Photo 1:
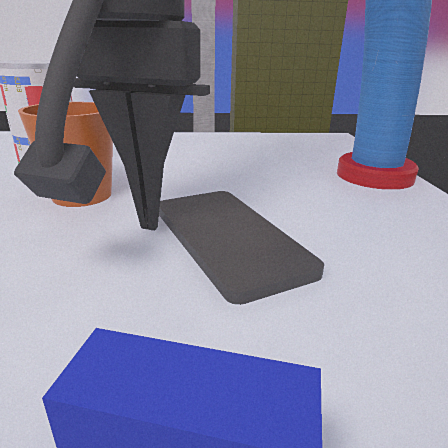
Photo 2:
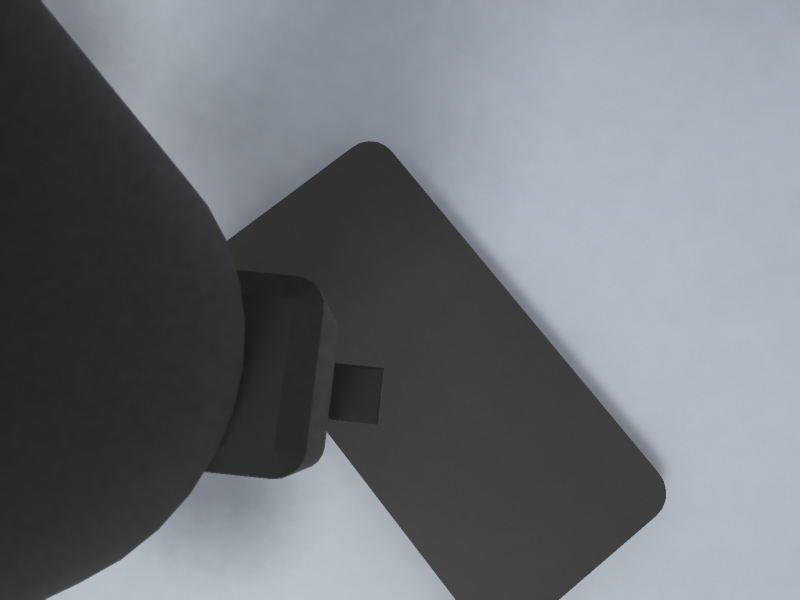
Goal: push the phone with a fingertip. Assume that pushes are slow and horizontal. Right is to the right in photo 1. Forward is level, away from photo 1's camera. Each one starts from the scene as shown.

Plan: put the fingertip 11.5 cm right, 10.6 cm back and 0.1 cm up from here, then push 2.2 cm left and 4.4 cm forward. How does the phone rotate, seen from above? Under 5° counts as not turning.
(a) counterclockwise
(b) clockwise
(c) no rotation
c

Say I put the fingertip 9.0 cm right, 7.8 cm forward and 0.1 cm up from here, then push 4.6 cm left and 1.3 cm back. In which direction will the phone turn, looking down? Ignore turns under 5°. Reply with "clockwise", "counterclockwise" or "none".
counterclockwise

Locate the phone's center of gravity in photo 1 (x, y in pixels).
(228, 234)
